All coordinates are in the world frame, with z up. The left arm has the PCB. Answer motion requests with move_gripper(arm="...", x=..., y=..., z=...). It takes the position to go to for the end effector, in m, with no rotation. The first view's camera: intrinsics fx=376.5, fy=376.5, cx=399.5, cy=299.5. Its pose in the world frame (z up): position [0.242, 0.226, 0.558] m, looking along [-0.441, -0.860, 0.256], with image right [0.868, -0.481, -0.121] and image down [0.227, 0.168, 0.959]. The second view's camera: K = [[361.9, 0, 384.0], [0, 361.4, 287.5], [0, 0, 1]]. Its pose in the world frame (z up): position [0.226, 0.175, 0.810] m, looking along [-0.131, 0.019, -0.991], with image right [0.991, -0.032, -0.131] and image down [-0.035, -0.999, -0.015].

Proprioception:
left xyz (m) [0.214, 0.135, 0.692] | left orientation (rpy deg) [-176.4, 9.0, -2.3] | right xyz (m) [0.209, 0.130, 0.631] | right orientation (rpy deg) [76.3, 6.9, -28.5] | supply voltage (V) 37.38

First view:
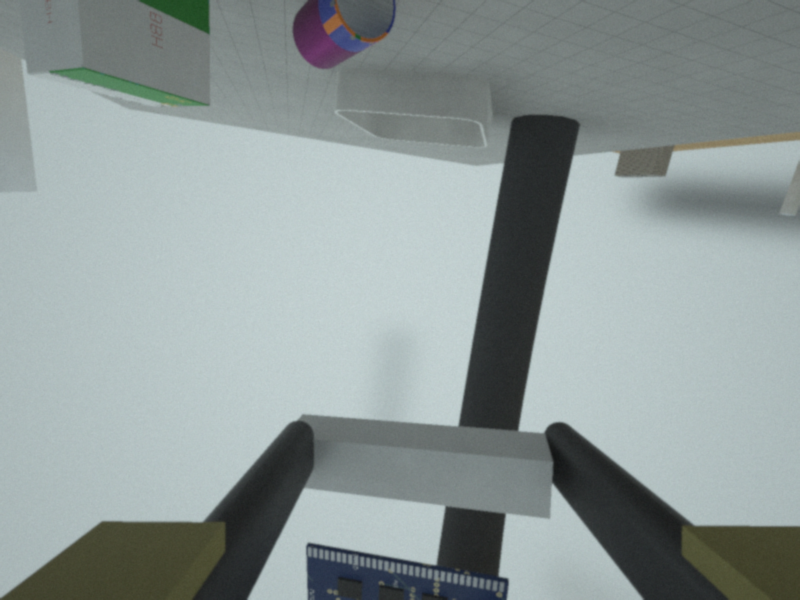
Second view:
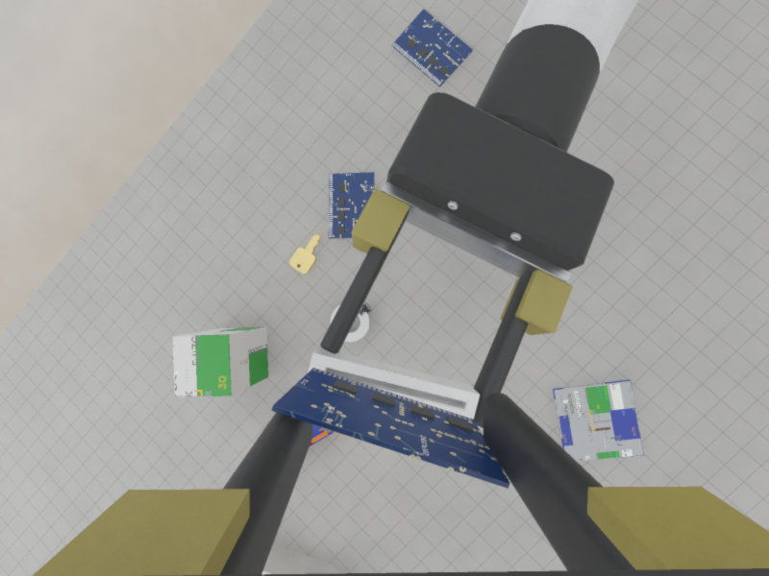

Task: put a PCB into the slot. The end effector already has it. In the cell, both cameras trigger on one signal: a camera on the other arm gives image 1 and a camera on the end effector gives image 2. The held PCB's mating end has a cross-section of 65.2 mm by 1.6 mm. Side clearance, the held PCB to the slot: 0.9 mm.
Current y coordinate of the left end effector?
0.135 m
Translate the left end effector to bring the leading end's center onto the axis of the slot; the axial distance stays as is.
move_gripper(arm="left", x=0.217, y=0.130, z=0.691)
